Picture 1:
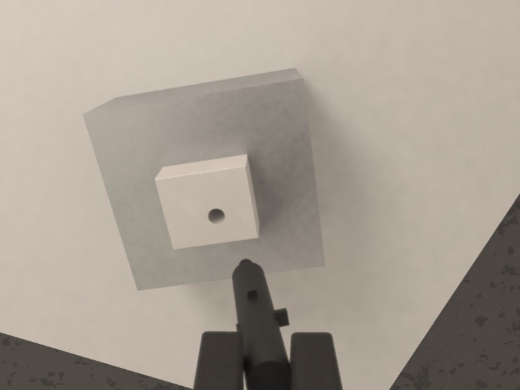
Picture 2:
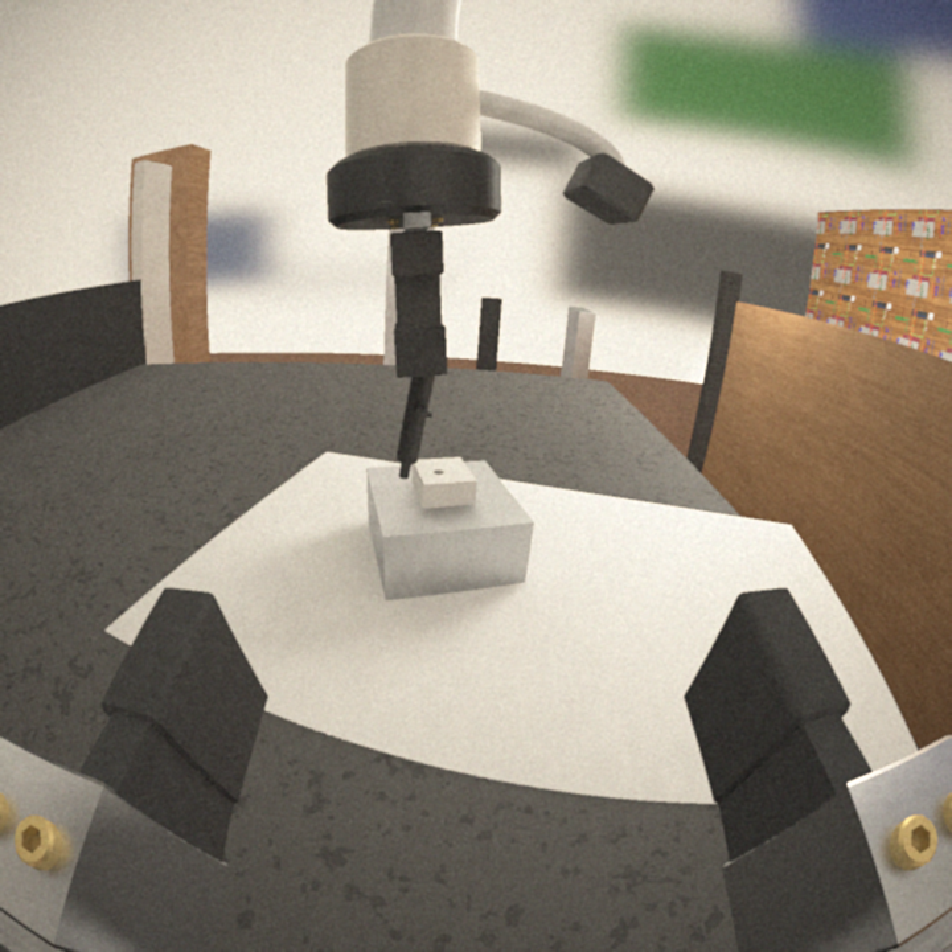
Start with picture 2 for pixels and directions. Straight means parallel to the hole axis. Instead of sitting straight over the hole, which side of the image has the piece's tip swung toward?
Left
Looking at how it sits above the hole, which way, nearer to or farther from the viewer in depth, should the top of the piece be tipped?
Away from the viewer
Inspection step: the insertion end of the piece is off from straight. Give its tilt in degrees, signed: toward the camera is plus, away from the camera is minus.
-6°
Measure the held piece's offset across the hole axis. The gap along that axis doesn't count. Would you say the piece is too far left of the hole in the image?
Yes
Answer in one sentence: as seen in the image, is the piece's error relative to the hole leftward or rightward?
Its error is leftward.
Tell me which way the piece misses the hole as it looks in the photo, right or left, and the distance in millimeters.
Left, 20.4 millimeters
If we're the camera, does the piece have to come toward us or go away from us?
away from us
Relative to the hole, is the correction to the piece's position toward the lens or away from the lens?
Away from the lens
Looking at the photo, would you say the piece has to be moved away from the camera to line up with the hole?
Yes
